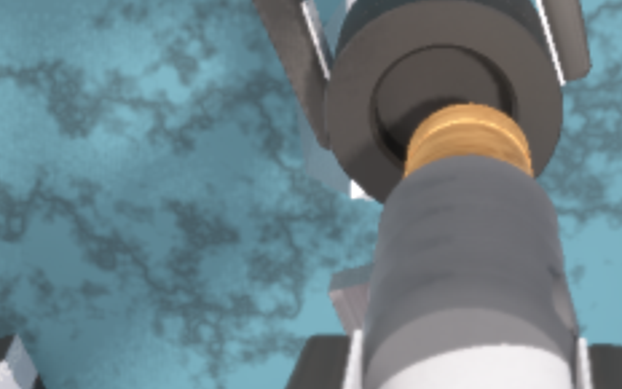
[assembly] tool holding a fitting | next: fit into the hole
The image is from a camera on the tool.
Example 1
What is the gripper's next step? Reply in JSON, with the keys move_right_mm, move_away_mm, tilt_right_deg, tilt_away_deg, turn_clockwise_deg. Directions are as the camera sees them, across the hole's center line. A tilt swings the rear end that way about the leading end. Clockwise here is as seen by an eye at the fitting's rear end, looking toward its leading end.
{"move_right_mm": -3.4, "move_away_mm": -5.5, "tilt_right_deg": 2, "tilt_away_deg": 0, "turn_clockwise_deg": 0}
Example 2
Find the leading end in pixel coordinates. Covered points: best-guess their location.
[468, 149]
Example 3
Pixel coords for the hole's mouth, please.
[443, 115]
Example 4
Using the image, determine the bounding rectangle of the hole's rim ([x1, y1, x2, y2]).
[374, 50, 512, 176]
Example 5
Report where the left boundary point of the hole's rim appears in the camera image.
[374, 118]
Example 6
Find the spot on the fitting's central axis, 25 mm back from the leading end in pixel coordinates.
[468, 232]
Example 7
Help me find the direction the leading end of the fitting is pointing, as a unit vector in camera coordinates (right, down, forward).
[0.00, -0.49, 0.87]
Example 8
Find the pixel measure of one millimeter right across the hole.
6.9
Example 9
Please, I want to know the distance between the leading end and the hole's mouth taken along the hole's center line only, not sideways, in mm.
0.3
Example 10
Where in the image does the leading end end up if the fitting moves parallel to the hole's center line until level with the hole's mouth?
[468, 148]
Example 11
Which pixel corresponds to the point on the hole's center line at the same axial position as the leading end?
[443, 116]
